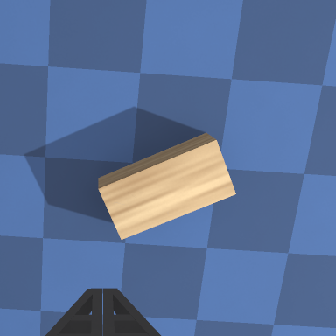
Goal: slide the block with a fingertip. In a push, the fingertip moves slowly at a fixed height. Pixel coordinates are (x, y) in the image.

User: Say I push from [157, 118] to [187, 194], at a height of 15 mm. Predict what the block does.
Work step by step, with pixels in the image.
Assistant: In the image, it goes mostly down.
The center of mass is at [164, 185].
The push's line passes right of the center of mass.
Pushing down, right of the center of mass, turns it clockwise.
Answer: It slides, and turns clockwise by about 40° (seen from above).
